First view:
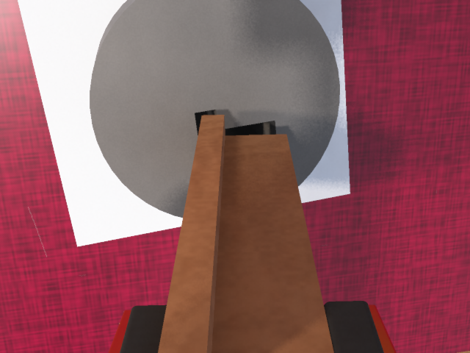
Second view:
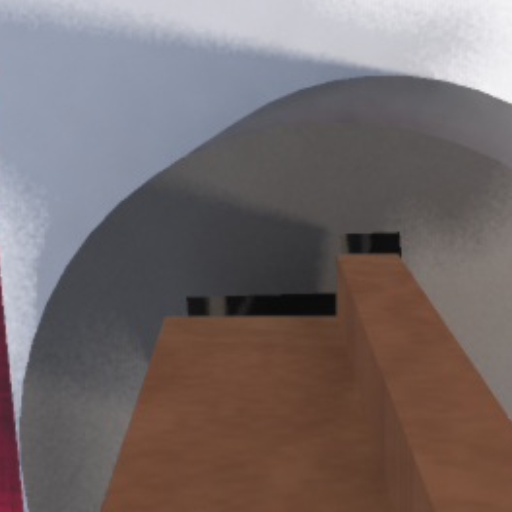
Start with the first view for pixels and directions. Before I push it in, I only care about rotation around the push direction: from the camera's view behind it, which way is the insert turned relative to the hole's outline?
Clockwise

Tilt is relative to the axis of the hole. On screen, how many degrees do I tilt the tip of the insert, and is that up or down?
6°, down

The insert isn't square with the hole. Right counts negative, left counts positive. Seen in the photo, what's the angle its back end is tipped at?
12°
